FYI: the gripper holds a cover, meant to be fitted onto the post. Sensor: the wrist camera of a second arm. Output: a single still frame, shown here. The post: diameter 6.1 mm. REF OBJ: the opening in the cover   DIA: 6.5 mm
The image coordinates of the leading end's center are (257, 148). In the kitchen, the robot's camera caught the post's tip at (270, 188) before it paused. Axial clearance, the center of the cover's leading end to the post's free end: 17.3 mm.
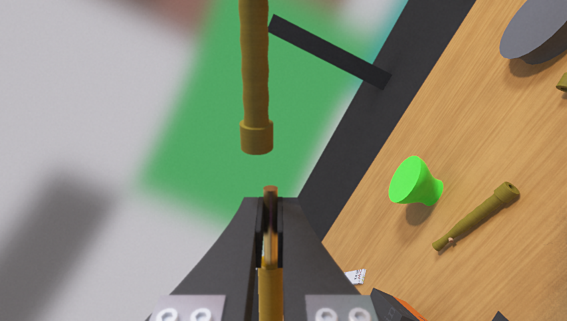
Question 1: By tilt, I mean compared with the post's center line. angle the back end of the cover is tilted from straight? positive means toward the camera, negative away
+10.0°
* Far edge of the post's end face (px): (270, 185)
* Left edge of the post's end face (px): (263, 188)
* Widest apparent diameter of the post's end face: 15 px
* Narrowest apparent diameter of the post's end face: 6 px
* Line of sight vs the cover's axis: 63.7°
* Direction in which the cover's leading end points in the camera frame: [-0.02, 0.88, 0.48]
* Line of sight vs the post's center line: 66.5°
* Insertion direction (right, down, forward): [-0.01, 0.95, 0.32]
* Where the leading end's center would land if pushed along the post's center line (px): (257, 188)
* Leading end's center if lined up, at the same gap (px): (270, 148)
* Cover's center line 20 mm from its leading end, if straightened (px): (256, 97)
